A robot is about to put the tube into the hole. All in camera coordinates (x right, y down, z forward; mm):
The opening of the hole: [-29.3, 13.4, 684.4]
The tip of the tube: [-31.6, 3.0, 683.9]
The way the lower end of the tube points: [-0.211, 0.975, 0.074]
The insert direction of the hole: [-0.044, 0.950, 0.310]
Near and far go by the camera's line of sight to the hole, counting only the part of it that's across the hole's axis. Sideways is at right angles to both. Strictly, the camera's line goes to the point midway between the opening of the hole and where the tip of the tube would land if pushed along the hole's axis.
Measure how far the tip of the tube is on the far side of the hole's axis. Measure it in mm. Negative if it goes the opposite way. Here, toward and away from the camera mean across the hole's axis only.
2.8
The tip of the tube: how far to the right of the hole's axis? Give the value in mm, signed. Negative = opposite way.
-2.6
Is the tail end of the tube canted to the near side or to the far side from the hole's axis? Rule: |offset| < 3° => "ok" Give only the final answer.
far side
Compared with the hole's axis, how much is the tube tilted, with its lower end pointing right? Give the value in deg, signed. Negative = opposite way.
-10.2
